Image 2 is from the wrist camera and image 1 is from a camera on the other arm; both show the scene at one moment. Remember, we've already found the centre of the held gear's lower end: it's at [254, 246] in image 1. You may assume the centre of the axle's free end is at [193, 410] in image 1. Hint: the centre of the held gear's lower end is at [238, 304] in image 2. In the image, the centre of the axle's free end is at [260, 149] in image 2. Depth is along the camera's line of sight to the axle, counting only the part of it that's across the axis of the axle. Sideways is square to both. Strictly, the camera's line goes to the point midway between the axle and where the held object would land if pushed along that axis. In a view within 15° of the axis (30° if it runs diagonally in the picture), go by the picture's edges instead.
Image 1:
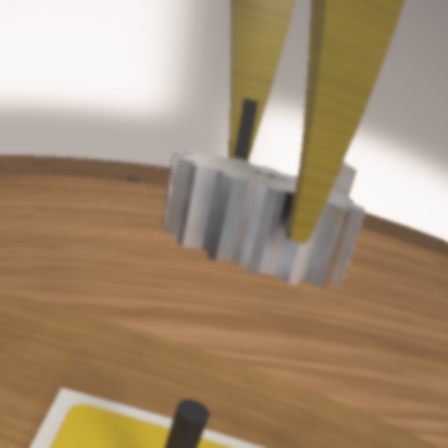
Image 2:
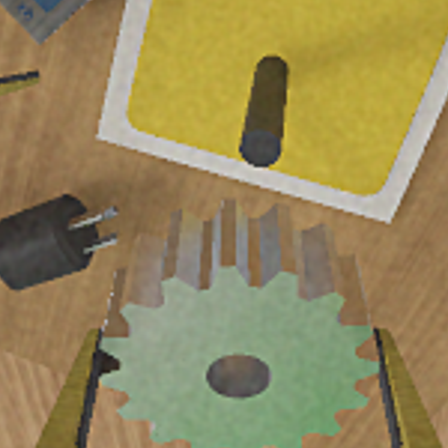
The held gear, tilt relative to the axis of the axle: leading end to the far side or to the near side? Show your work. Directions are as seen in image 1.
If it were straight, the held gear would be seen about 71° from end-on
It's seen about 76° from end-on
Its tail end leans 76 - 71 = 5° to the far side, so its leading end points to the near side
=> Near side
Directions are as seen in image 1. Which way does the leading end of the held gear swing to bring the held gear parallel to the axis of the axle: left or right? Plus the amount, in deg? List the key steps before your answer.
Leading end at [254, 246]
20 mm back along its center line: [269, 184]
If it were straight, that would be at [271, 185]
The difference has a component of 2.0 px left
At about 3.56 px/mm, that's 2.0 / 3.56 = 0.6 mm
Its tail end leans asin(0.6 / 20) = 2° that way, so its leading end points right
=> Left, 2 degrees
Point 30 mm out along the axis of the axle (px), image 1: [214, 345]
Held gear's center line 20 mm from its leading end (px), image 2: [238, 368]
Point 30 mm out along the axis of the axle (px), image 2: [252, 202]
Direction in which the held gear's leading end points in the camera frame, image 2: [0.00, -0.48, 0.88]
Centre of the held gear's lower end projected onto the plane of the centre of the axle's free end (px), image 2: [260, 159]
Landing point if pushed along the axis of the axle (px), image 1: [201, 411]
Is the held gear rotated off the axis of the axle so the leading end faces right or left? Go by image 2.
Left
